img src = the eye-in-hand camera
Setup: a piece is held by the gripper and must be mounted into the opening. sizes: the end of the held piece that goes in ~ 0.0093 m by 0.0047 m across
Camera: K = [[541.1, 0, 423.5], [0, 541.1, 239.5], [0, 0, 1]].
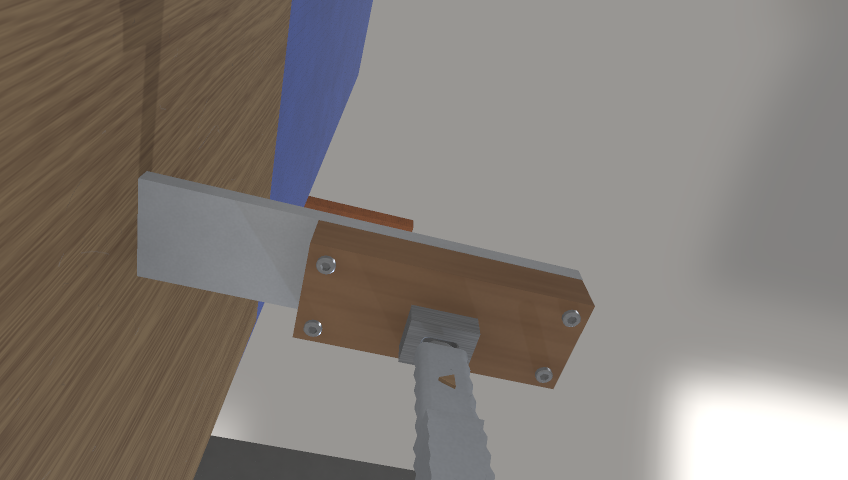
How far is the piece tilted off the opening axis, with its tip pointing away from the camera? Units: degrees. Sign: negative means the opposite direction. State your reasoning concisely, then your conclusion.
Tip at (439,345)
30 mm back along its center line: (446,416)
If it were straight, that would be at (442,425)
The difference has a component of 8.8 px nearer to the camera
At about 3.0 px/mm, that's 8.8 / 3.0 = 2.9 mm
Its back end leans asin(2.9 / 30) = 6° that way, so its tip points further from the camera
Answer: 6
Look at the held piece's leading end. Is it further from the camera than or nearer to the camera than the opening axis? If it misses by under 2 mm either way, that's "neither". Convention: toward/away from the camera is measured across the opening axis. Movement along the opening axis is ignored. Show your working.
Tip at (439,345), opening at (438,348)
Gap along the axis ≈ 0.3 mm
Pushed straight in, it lands at (439,344)
Its miss has a component of 4.0 px nearer to the camera
Scale that way ≈ 2.7 px/mm
Offset = 4.0 / 2.7 = 1.5 mm
Answer: neither
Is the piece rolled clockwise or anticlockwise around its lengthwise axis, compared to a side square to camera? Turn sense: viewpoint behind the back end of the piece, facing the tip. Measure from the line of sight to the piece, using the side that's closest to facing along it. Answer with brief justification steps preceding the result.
Across its tip, its midline runs from (431,343) to (446,346)
Square to the camera, that would run from (431,345) to (447,344)
So it's rolled about 21° clockwise
Answer: clockwise
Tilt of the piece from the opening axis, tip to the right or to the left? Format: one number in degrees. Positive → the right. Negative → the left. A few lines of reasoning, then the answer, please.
Tip at (439,345)
30 mm back along its center line: (446,416)
If it were straight, that would be at (442,425)
The difference has a component of 3.8 px to the right
At about 4.17 px/mm, that's 3.8 / 4.17 = 0.9 mm
Its back end leans asin(0.9 / 30) = 2° that way, so its tip points to the left
Answer: -2
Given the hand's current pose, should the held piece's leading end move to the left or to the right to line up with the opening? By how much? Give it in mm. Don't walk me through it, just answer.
left, 0.2 mm
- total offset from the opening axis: 1.5 mm
